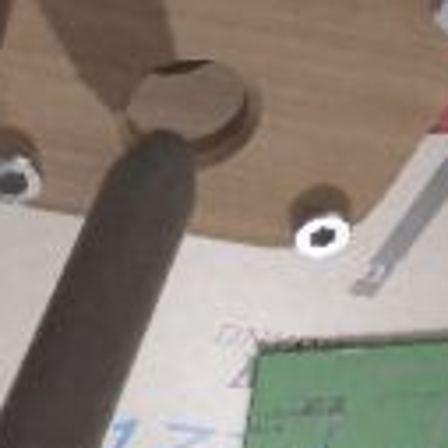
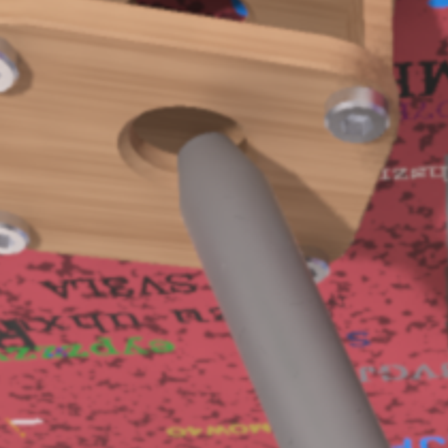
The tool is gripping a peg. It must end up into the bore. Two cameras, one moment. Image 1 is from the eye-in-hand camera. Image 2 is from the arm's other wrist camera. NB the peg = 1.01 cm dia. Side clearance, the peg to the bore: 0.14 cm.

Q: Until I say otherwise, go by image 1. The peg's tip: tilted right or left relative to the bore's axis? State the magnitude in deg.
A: 21° right
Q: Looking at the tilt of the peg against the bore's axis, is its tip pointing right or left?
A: right
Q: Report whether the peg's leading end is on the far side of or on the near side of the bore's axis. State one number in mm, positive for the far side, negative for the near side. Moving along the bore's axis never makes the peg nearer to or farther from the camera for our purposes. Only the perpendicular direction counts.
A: 2
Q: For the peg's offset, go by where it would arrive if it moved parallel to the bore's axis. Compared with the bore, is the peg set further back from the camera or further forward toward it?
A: Further back
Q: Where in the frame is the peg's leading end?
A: (166, 153)
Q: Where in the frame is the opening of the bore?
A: (188, 117)
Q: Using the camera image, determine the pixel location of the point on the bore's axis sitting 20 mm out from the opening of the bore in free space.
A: (208, 259)
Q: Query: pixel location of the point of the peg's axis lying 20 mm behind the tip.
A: (108, 290)
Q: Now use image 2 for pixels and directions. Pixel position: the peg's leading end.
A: (205, 154)
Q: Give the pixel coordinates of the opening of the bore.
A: (188, 150)
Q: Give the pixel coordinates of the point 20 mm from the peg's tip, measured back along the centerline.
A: (272, 307)
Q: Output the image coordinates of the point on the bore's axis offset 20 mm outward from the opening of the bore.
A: (184, 315)
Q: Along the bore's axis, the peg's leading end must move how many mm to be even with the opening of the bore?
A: 2 mm
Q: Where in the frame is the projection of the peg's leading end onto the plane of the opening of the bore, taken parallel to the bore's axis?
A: (205, 135)
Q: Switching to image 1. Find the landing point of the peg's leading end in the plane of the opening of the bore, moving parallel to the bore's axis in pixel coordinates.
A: (164, 138)
